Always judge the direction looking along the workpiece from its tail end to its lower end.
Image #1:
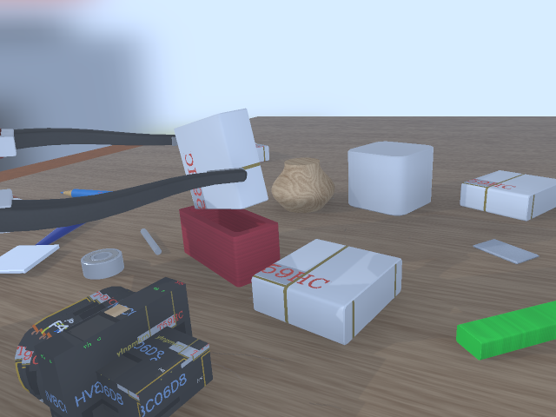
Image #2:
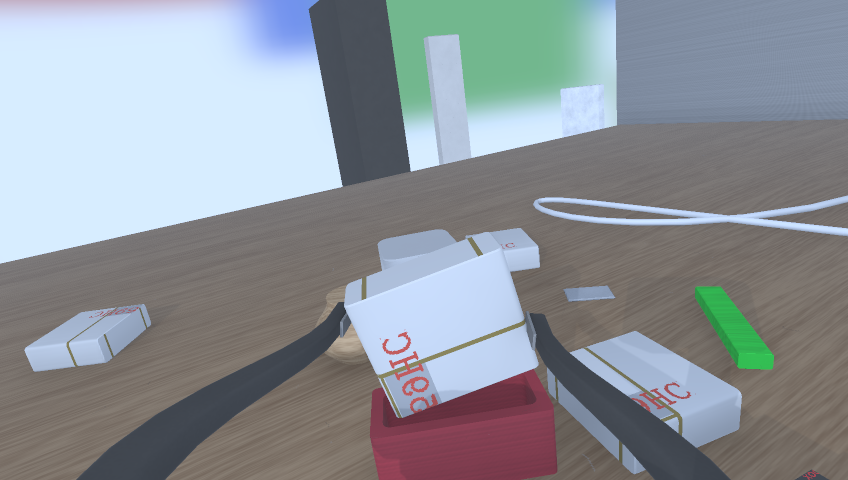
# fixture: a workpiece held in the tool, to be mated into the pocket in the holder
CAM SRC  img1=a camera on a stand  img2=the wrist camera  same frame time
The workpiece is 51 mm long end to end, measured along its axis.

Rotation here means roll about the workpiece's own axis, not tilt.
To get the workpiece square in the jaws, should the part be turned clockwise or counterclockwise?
Clockwise

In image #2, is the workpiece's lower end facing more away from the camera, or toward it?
Away
